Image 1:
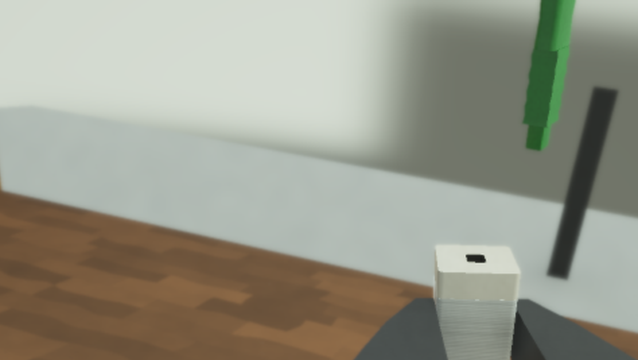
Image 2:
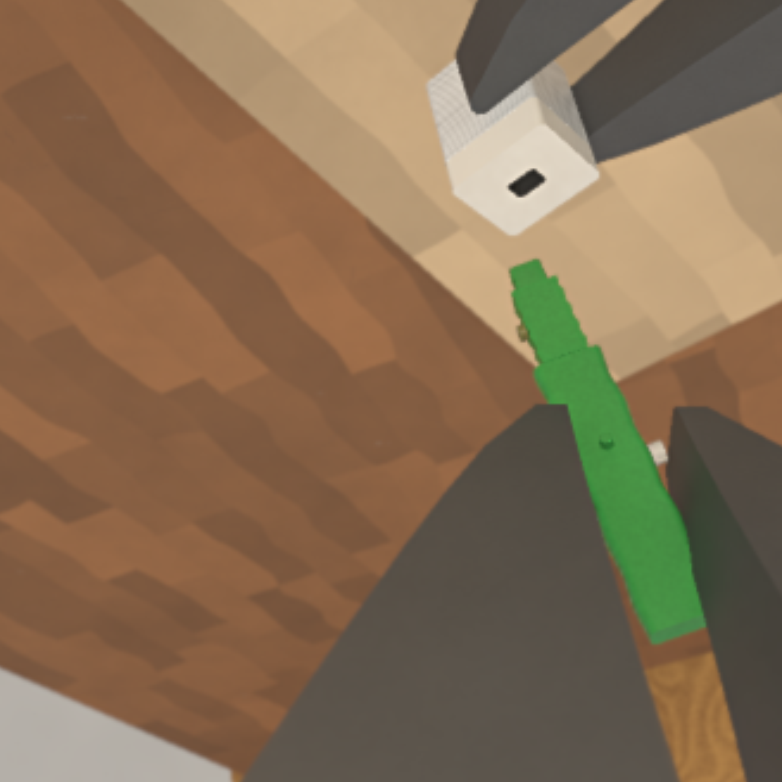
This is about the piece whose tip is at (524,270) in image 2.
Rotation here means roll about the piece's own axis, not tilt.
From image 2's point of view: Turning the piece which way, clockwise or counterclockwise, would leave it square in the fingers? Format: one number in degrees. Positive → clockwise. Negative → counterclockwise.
12
